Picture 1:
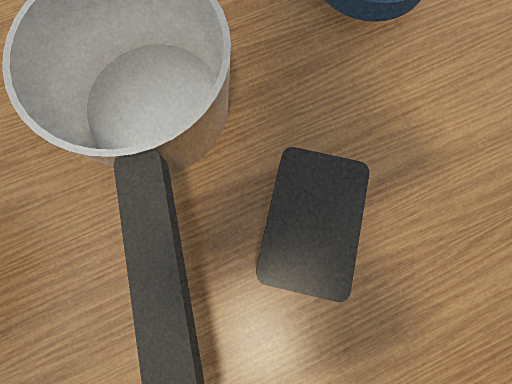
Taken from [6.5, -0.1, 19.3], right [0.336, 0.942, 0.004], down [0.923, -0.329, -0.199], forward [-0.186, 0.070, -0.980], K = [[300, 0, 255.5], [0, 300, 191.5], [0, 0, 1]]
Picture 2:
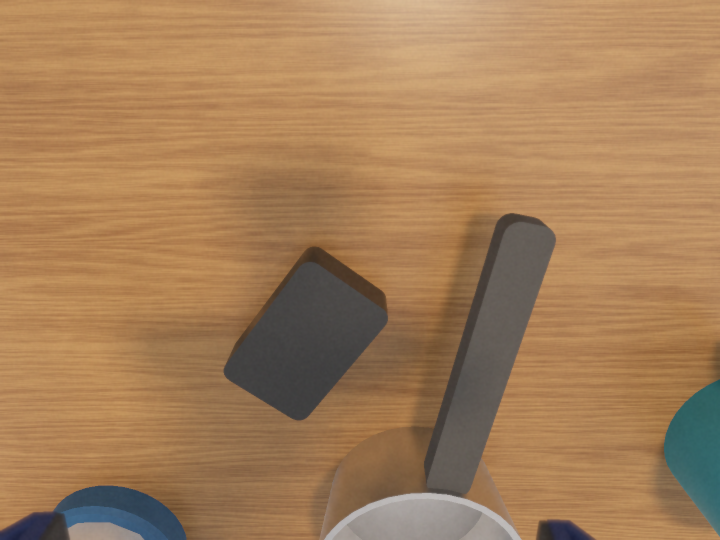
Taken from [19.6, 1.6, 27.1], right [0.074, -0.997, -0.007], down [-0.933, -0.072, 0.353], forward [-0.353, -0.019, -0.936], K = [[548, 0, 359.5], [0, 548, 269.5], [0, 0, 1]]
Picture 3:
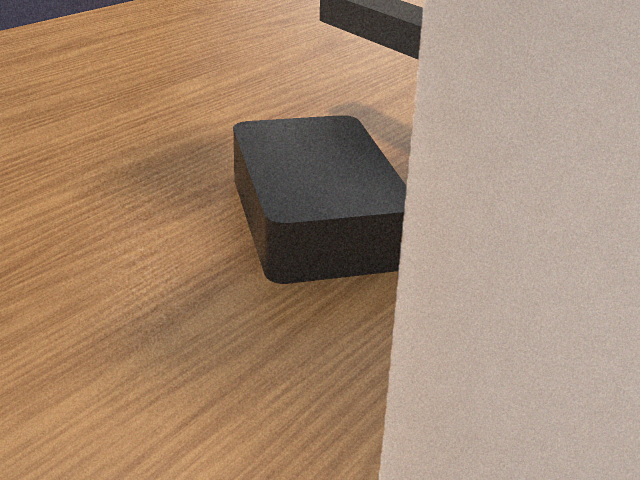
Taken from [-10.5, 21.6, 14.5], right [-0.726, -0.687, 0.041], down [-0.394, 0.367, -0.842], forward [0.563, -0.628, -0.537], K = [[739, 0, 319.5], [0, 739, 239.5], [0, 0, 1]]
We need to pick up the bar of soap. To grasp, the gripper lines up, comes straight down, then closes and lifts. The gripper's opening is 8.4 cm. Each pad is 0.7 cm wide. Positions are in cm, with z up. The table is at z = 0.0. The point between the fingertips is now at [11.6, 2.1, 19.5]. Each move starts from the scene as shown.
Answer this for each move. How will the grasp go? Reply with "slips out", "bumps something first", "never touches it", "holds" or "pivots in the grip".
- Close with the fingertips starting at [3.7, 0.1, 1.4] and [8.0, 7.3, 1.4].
holds
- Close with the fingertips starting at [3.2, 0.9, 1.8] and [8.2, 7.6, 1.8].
holds
